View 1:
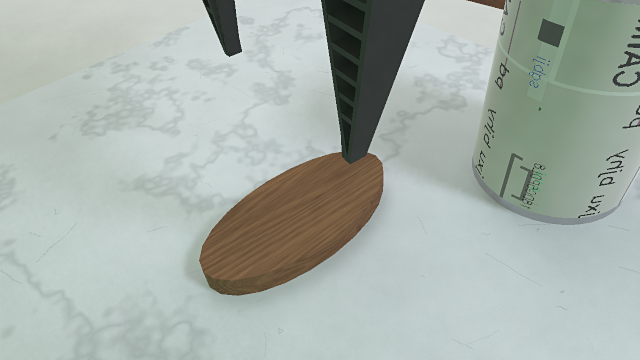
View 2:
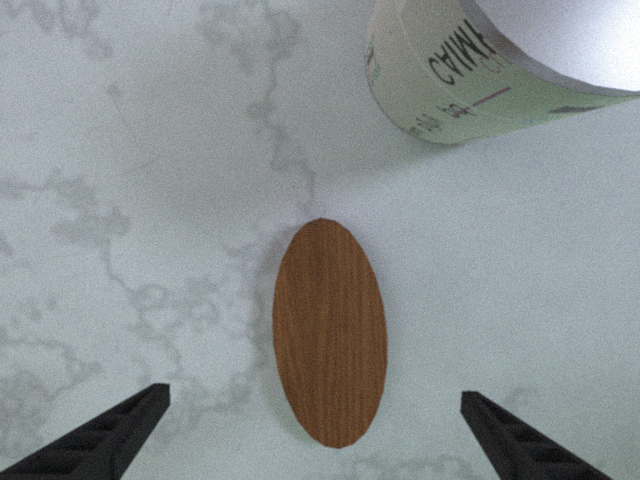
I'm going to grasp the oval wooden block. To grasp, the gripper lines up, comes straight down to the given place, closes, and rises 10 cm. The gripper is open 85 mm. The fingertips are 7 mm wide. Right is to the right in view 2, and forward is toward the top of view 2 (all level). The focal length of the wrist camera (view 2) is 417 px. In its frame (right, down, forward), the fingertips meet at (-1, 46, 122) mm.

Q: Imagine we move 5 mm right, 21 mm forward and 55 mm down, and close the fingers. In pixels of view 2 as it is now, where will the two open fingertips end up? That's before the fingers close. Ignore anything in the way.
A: (227, 280) and (430, 286)

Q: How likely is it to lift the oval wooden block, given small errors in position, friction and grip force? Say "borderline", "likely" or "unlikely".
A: unlikely
